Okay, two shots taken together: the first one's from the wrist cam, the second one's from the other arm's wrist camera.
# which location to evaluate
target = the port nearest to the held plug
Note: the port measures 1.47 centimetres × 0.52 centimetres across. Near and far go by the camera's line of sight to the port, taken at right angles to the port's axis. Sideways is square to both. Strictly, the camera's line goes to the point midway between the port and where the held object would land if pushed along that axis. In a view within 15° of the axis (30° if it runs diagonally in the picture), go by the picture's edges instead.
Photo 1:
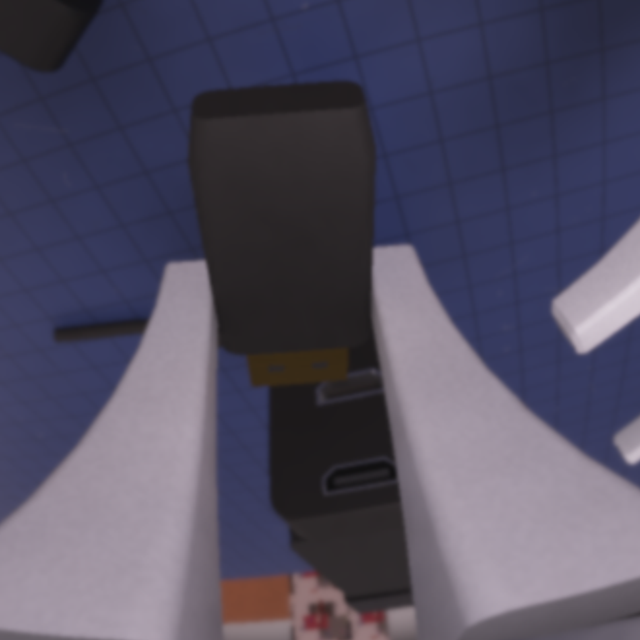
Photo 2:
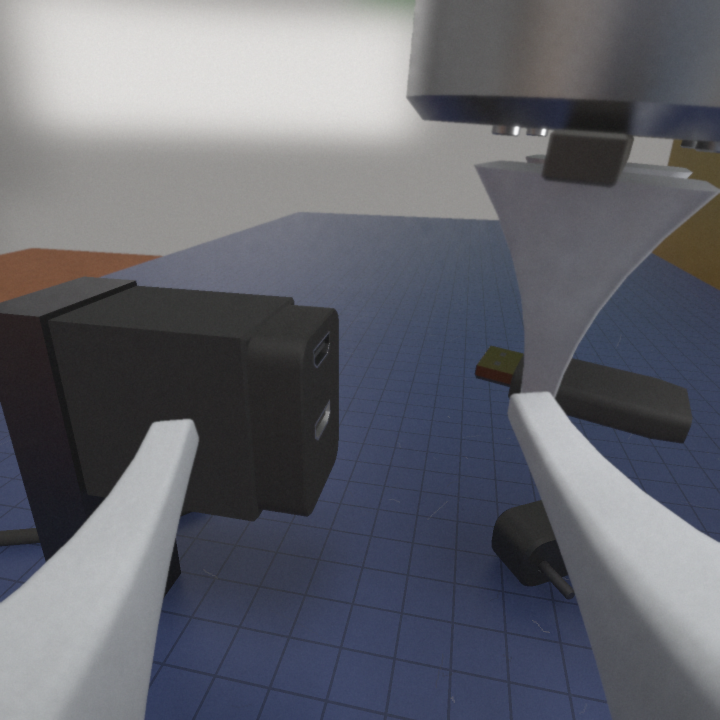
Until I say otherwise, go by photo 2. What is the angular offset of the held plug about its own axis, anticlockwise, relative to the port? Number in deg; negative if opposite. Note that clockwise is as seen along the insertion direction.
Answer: 2

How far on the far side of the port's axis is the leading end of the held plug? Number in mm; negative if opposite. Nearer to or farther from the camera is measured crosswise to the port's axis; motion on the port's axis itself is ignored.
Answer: -0.6

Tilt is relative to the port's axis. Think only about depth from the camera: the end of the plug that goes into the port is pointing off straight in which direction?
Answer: Away from the camera

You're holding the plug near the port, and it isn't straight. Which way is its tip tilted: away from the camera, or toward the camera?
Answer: away

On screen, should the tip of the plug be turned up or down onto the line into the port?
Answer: down

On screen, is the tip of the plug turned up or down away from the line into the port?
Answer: up
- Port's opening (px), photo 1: (360, 475)
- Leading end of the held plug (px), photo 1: (298, 372)
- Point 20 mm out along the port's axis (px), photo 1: (334, 432)
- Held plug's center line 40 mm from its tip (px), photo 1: (280, 141)
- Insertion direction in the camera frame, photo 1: [0.30, 0.72, 0.63]
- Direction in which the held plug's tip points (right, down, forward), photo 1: [0.05, 0.80, 0.60]
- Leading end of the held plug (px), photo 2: (481, 362)
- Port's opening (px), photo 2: (322, 350)
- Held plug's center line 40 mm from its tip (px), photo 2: (657, 408)
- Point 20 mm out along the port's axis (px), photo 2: (395, 357)
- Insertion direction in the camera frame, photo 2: [-0.98, -0.09, 0.18]
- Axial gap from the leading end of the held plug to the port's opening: 42.1 mm
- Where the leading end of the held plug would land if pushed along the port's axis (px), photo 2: (321, 347)
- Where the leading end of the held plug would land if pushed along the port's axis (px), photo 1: (362, 479)

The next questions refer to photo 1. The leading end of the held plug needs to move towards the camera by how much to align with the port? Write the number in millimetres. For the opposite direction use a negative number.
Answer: -1.0
